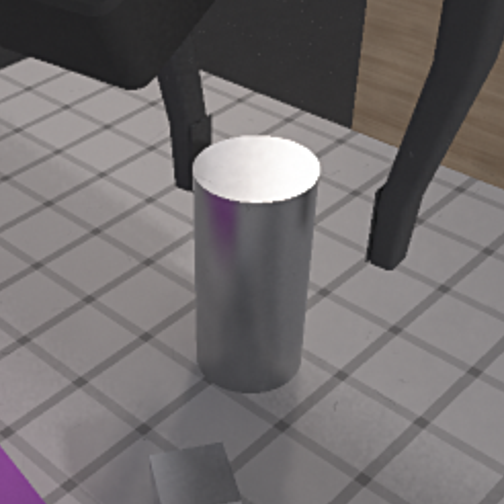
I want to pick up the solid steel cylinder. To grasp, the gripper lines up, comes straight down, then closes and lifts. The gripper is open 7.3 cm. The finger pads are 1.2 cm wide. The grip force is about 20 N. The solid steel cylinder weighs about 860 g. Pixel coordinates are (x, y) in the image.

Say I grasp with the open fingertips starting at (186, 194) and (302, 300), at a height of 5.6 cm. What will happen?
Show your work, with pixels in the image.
Way in: clear.
The fingers overlap it by 2.8 cm from their tips.
Width at the pads: 4.0 cm
Once gripped, the pads press on it head-on.
Weight: about 860 g
Center of mass: (251, 270), 0.6 cm horizontally from the middle of where it's gripped
The pads can hold that.
Answer: It's held firmly, and lifts cleanly.
